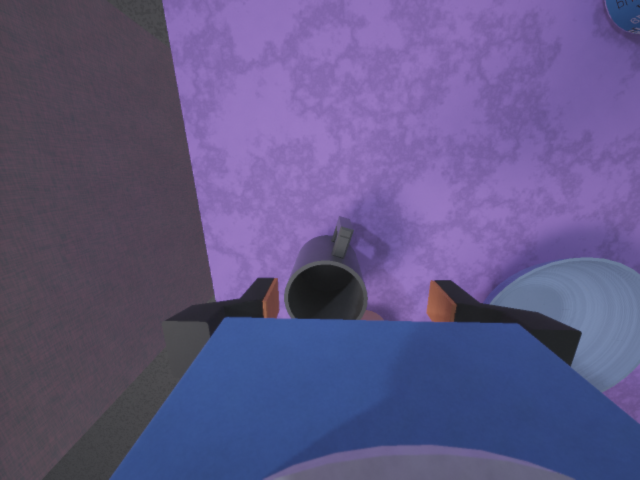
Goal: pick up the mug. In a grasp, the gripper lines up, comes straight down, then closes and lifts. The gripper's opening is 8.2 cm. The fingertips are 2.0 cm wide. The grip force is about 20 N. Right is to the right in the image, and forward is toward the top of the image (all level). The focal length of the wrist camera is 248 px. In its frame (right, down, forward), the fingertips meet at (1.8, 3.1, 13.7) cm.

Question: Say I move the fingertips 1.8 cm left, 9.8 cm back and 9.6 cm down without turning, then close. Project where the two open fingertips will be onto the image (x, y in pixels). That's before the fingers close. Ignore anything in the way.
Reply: (284, 333) and (363, 335)

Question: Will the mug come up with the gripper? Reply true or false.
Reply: false
